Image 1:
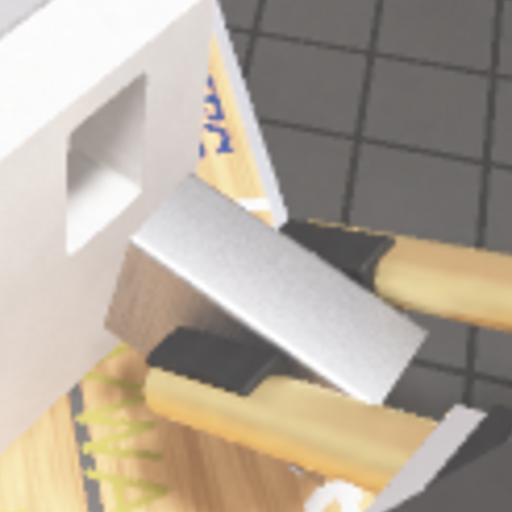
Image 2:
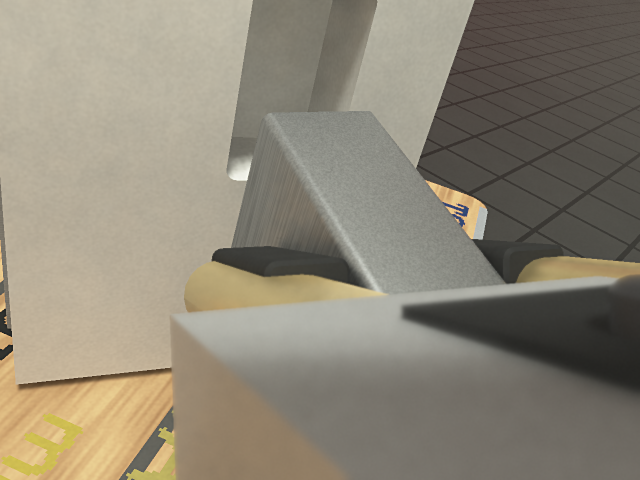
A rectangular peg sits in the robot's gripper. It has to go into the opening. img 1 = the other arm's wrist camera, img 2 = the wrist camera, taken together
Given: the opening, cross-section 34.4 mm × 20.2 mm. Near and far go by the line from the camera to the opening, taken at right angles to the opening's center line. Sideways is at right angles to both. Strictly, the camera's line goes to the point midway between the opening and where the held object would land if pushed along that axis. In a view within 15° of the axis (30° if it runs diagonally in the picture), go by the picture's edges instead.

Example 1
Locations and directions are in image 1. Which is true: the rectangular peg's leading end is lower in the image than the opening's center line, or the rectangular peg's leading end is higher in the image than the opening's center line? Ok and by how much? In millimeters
8.2 mm lower
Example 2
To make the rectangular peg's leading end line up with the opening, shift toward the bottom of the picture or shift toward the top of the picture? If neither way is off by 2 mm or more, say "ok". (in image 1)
up
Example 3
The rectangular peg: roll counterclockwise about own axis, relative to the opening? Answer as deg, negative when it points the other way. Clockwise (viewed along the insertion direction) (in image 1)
+1
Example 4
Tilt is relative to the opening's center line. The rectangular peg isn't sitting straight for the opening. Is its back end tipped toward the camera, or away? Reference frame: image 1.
Away
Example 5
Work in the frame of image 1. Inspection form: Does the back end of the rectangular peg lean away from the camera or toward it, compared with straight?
The back end leans 11° away from the camera.
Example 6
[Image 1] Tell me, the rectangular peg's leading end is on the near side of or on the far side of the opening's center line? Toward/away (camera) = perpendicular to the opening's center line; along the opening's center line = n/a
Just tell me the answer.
far side
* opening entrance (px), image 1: [105, 166]
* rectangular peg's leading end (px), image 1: [145, 251]
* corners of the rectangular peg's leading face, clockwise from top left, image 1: [191, 168], [159, 260], [102, 329], [129, 240]
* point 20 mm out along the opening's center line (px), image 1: [197, 229]
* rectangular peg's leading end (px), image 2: [295, 196]
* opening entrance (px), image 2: [298, 90]
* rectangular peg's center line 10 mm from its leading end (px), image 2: [320, 239]
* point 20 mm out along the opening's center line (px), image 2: [343, 148]
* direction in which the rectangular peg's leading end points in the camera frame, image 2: [-0.40, -0.70, 0.59]
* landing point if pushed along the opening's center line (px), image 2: [276, 164]
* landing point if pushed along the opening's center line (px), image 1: [99, 218]
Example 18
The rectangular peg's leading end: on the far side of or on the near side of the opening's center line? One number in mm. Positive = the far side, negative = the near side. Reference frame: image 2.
+9.5
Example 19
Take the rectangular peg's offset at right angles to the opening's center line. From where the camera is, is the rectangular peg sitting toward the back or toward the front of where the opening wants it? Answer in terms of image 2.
back
